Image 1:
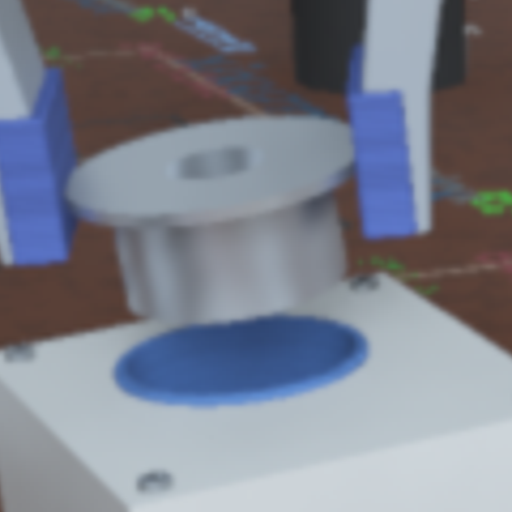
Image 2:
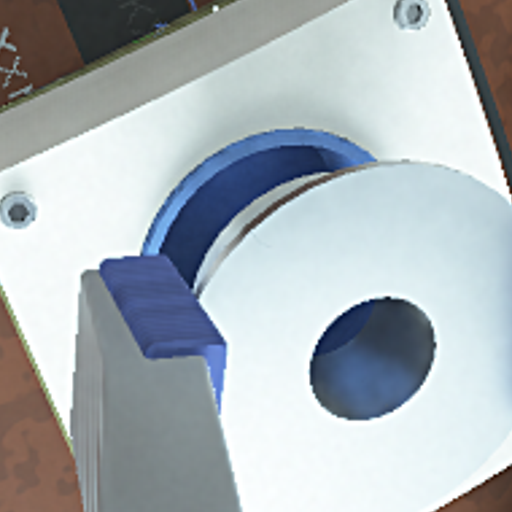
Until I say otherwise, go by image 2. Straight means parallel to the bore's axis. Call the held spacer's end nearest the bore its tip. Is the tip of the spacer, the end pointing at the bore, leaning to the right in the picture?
Yes

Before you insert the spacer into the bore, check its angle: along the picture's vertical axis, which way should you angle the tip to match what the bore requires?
Down

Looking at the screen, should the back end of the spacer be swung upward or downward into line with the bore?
upward

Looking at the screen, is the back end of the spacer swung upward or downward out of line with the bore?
downward

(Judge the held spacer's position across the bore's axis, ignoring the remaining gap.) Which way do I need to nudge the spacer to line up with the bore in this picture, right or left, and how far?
Left, 1.0 mm

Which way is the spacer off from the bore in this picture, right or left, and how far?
Right, 1.0 mm
